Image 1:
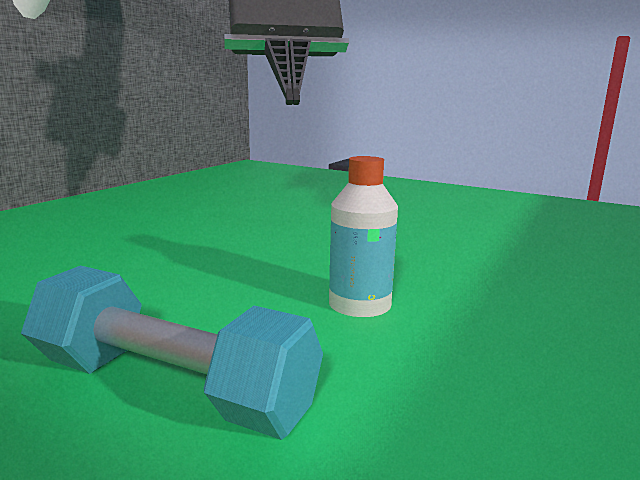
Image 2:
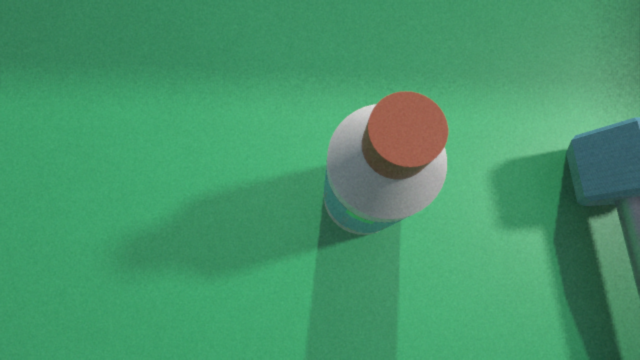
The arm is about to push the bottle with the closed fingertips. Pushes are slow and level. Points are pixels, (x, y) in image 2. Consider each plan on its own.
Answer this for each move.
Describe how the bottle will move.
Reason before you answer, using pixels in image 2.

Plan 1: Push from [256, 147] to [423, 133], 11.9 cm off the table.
Center of mass: [374, 177]
The push is 11.9 cm up, and the edge of the base is 2.7 cm past the center of mass.
Tipping takes table friction over about 0.2, and most tables have more.
Answer: It starts to tip over.

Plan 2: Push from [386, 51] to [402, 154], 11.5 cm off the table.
Center of mass: [374, 177]
The push is 11.5 cm up, and the edge of the base is 2.7 cm past the center of mass.
Tipping takes table friction over about 0.2, and most tables have more.
Answer: It starts to tip over.
